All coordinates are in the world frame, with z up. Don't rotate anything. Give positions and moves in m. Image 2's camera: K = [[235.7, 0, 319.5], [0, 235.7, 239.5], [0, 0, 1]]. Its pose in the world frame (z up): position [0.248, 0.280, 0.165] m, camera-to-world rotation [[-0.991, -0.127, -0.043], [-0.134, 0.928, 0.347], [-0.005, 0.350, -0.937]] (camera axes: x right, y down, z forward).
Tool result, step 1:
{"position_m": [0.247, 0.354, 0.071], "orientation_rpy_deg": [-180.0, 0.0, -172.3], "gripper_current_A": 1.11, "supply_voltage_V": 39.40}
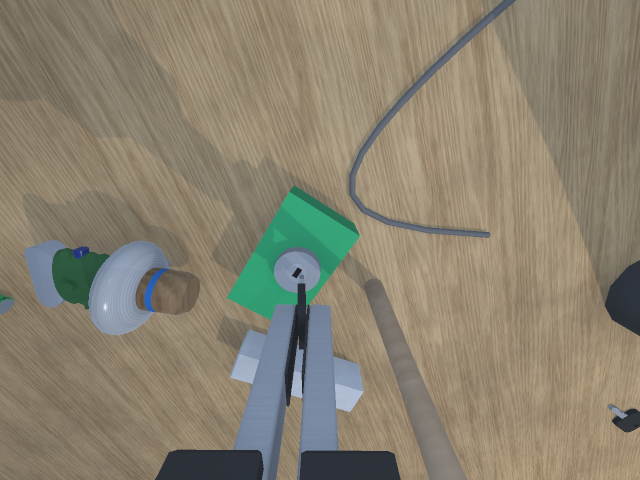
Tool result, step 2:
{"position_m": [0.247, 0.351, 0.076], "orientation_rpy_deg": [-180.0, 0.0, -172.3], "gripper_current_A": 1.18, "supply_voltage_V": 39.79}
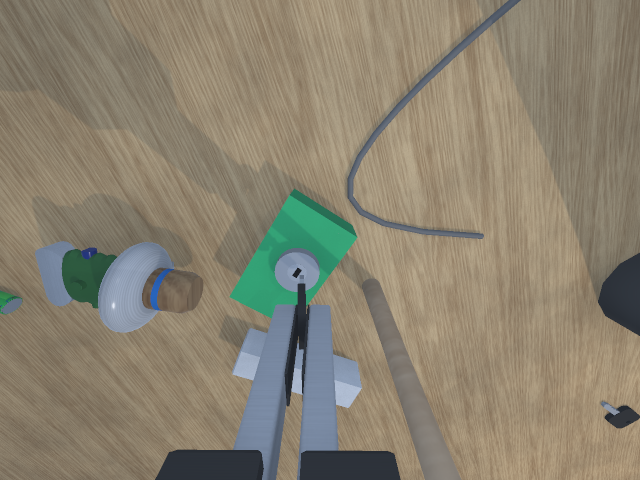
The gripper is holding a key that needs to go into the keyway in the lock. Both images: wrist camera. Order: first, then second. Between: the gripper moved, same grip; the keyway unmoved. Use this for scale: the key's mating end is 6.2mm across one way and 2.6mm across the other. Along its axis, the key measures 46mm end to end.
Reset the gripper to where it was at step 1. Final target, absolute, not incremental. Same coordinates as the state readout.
[0.247, 0.354, 0.071]

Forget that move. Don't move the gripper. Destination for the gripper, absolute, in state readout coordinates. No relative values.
[0.247, 0.351, 0.076]
